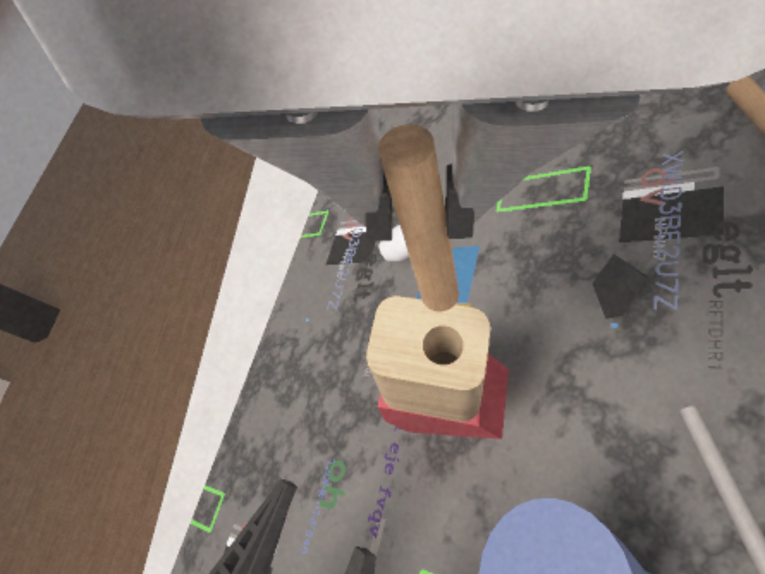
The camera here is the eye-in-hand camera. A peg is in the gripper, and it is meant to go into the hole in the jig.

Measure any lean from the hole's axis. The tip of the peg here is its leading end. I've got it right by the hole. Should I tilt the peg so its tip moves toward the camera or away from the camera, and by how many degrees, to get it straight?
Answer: Tip away from the camera, 2°

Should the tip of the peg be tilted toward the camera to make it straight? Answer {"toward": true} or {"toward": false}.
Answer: {"toward": false}

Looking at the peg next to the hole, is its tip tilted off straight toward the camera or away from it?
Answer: Its tip is tilted off toward the camera.

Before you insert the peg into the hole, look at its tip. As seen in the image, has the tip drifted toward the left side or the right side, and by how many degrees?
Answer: The right side, 4 degrees
